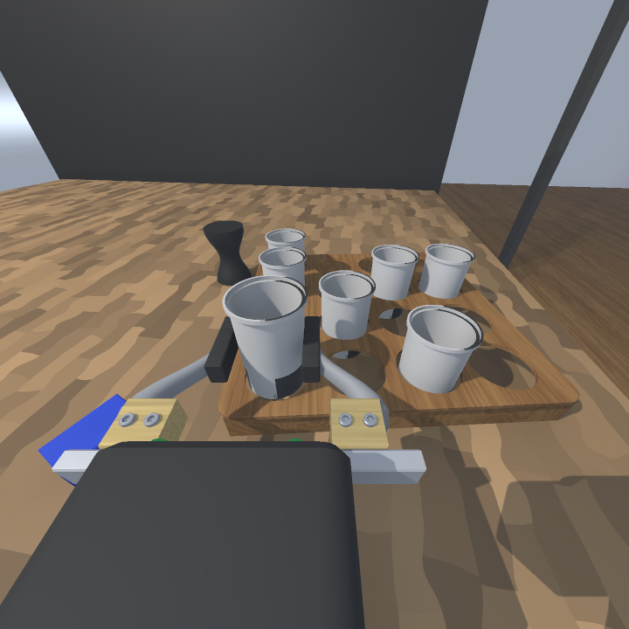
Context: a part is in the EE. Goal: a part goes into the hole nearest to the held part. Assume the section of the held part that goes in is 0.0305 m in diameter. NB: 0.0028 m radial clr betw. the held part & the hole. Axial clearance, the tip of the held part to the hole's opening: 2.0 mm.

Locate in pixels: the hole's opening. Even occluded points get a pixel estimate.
[277, 372]
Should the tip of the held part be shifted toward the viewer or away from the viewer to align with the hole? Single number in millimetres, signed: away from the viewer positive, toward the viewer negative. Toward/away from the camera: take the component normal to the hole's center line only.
3.1
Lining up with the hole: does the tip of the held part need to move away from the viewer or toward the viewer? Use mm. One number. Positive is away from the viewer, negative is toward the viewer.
3.1
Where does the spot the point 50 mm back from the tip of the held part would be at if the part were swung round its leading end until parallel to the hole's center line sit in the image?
[265, 299]
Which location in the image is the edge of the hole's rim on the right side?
[309, 366]
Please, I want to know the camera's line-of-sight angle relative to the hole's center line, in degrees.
41 degrees
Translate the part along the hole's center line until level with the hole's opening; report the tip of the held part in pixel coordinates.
[277, 377]
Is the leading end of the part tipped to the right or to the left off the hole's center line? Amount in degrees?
0 degrees
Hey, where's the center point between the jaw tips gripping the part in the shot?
[273, 324]
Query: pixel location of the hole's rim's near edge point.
[281, 399]
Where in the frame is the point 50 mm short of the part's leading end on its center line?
[266, 299]
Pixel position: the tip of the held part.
[277, 375]
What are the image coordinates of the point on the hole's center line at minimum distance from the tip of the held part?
[277, 370]
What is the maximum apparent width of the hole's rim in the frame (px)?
66 px
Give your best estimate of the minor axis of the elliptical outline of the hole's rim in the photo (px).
50 px
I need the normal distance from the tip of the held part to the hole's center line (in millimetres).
3.1 mm
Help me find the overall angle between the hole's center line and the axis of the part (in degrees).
0 degrees
